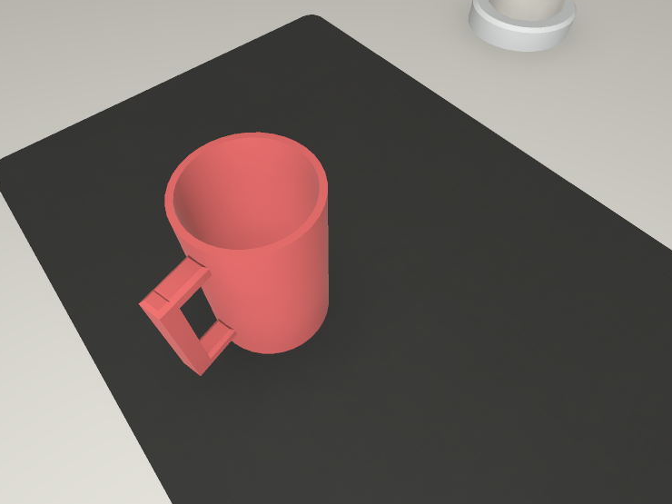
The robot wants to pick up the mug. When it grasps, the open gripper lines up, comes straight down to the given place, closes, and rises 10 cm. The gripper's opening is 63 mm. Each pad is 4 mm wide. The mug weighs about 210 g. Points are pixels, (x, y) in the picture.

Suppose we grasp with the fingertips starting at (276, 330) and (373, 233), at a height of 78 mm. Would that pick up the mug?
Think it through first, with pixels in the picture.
Way in: clear.
Between the pads: nothing. They close 10 mm to the side of it.
Answer: No.
